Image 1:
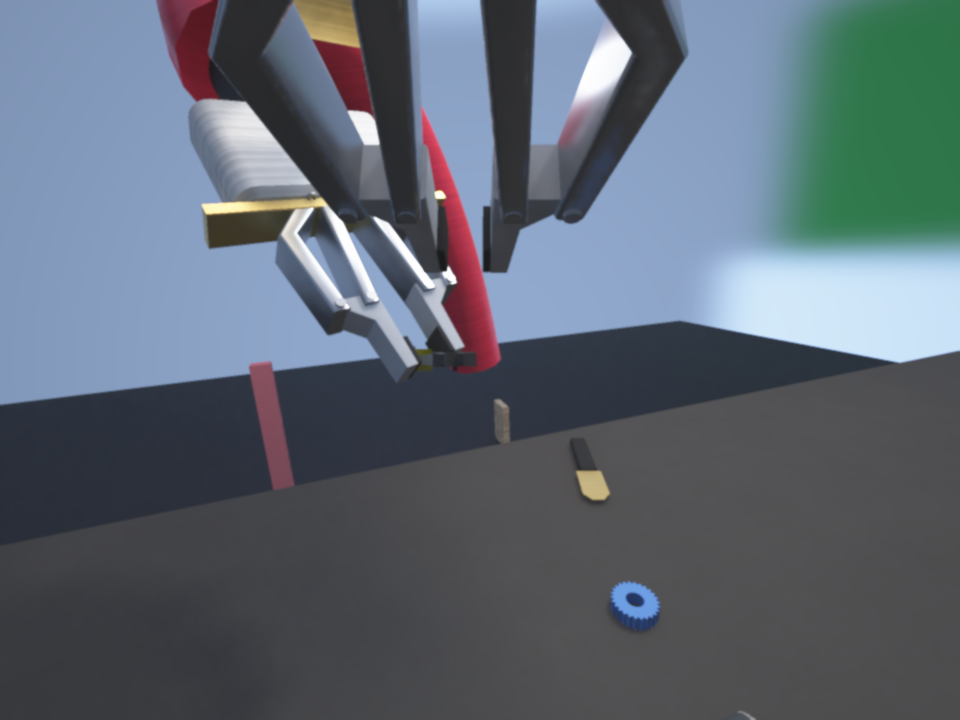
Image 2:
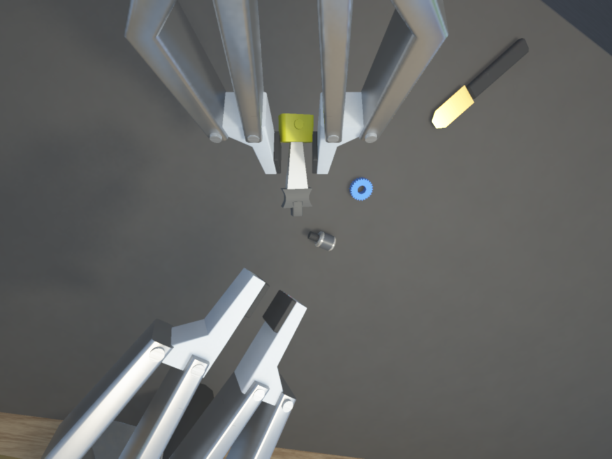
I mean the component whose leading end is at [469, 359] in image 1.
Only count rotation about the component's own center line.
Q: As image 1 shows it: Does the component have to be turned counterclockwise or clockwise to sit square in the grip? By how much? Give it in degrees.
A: 17 degrees counterclockwise

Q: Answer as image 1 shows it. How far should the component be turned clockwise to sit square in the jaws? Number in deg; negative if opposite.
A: -17
